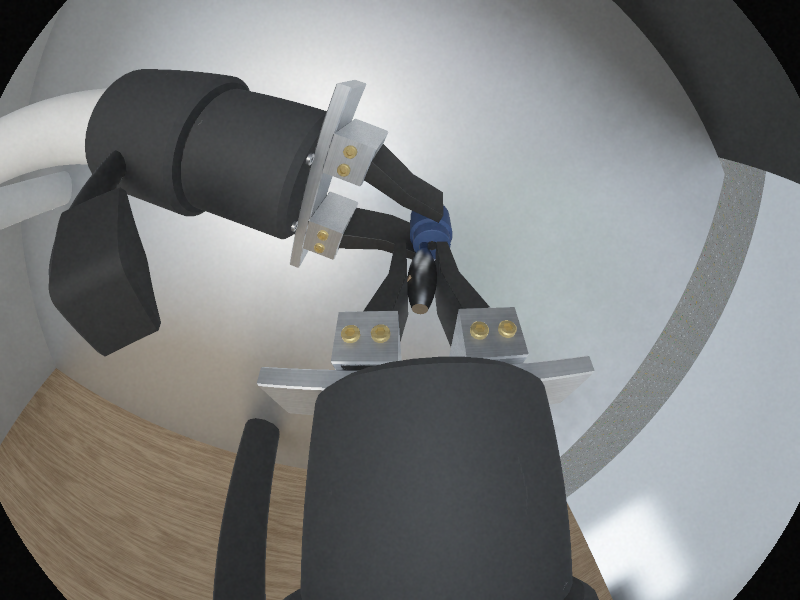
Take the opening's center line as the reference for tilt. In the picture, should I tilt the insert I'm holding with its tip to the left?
Yes
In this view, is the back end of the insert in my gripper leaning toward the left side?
Yes
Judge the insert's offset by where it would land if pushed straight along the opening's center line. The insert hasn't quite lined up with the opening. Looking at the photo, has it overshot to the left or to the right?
It has overshot to the left.
